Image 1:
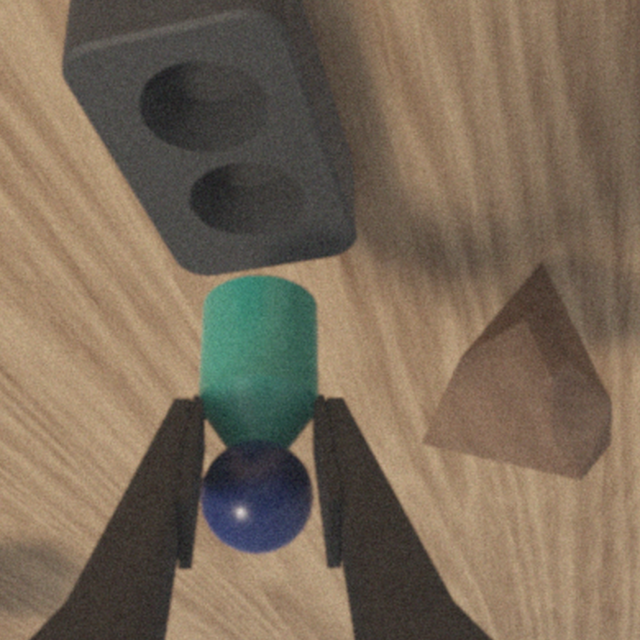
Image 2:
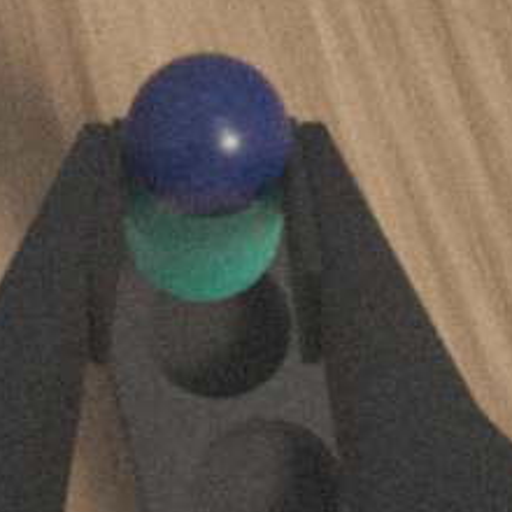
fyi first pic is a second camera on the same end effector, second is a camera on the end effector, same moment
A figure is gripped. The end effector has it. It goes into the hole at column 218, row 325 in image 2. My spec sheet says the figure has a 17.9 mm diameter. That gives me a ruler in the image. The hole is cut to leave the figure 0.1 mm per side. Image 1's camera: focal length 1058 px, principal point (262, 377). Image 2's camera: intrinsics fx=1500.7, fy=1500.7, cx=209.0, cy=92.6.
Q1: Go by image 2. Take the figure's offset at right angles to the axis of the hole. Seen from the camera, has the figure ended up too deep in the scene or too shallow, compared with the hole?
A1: Too deep
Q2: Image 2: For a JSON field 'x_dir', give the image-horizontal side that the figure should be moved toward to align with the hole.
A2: right
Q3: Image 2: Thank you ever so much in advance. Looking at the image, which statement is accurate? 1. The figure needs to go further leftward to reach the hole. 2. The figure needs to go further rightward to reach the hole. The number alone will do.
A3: 2
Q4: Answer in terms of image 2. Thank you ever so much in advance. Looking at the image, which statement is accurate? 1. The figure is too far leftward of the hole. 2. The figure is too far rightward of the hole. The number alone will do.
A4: 1
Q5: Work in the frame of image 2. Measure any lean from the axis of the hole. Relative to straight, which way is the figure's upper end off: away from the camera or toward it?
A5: Its upper end is off toward the camera.
